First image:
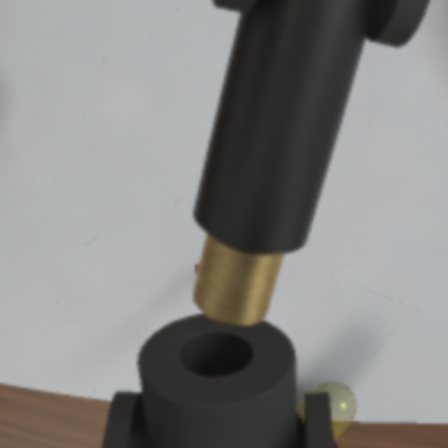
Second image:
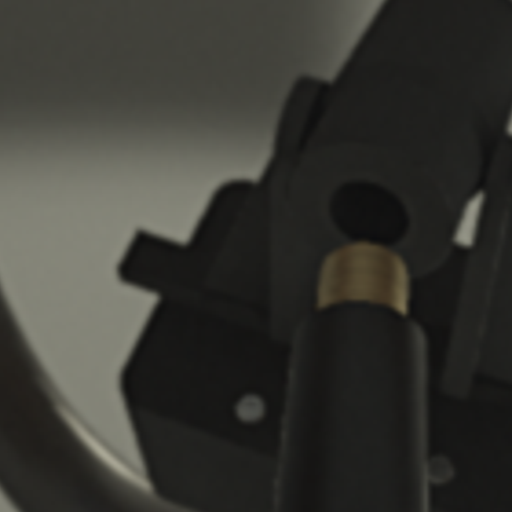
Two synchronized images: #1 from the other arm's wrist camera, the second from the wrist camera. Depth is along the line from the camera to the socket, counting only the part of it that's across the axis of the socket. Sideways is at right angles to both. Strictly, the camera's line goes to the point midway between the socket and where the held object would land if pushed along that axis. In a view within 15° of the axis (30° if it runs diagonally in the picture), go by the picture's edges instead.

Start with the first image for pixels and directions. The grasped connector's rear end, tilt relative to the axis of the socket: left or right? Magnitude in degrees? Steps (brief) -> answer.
Tip at (227, 311)
30 mm back along its center line: (280, 110)
If it were straight, that would be at (216, 105)
The difference has a component of 63.9 px right
At about 8.12 px/mm, that's 63.9 / 8.12 = 7.9 mm
Its rear end leans asin(7.9 / 30) = 15° that way, so its tip points left
Answer: 15 degrees right

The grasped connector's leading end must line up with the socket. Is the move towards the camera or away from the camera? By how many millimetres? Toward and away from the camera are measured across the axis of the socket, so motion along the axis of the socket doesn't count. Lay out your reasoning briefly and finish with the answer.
The first image: tip at (227, 311), socket at (216, 354)
The second image: tip at (364, 267), socket at (368, 214)
Let g be the gap along the axis, d the offset away from the first image's camera, and s the offset to the right in the first image
s ≈ 2.1 mm
In the first image it looks 5.9 mm out along the axis: 0.79 g + 0.61 d - 0.01 s = 5.9
In the second image it looks 6.2 mm out along the axis: 0.67 g - 0.7 d - 0.24 s = 6.2
Solving: g = 8.6 mm, d = -1.4 mm
Answer: 1.4 mm away

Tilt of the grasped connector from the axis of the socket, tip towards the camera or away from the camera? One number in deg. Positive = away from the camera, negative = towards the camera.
0

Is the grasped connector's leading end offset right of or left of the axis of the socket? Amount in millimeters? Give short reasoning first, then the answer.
Tip at (227, 311), socket at (216, 354)
Gap along the axis ≈ 8.5 mm
Pushed straight in, it lands at (231, 359)
Its miss has a component of 14.5 px right
Scale that way ≈ 6.87 px/mm
Offset = 14.5 / 6.87 = 2.1 mm
Answer: 2.1 mm right
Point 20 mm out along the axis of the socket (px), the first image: (207, 235)
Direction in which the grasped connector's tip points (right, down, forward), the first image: [-0.25, 0.94, 0.24]
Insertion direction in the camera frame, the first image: [0.01, 0.96, 0.28]
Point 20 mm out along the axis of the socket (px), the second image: (318, 316)
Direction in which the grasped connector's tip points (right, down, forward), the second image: [0.00, -0.51, 0.86]
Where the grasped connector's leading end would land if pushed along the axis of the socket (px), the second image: (383, 226)
